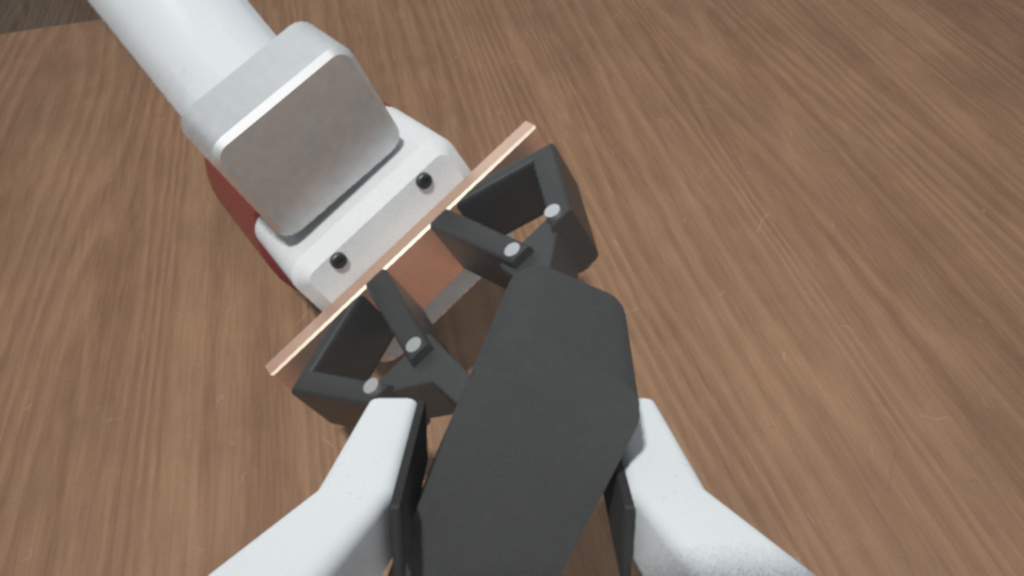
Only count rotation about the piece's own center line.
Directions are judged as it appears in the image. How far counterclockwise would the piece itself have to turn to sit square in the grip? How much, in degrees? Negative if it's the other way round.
22
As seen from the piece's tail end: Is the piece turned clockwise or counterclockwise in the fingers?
Clockwise
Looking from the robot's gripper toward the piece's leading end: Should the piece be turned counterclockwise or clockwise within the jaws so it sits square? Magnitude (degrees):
Counterclockwise, 22°
